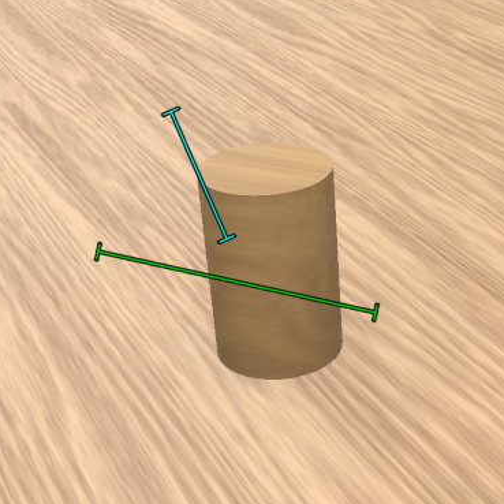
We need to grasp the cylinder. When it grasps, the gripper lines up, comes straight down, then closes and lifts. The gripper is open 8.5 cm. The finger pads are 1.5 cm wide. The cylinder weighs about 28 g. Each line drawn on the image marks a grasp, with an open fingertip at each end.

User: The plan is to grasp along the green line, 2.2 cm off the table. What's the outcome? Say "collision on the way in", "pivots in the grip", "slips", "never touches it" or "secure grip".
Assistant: secure grip
